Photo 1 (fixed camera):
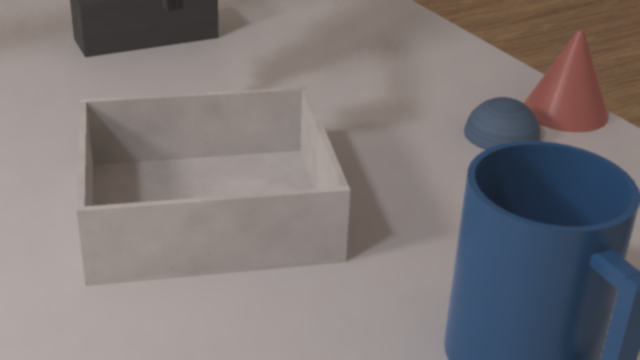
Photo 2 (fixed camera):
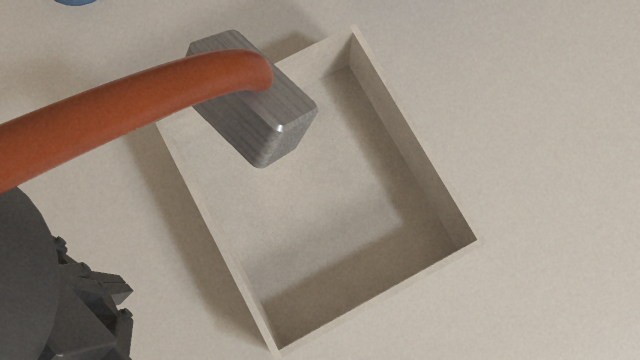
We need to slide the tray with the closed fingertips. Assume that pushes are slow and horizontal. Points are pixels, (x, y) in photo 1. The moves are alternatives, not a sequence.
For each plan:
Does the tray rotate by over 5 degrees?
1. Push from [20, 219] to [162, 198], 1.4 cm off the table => No
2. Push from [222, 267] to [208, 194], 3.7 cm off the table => No
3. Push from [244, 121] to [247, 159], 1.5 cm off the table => Yes
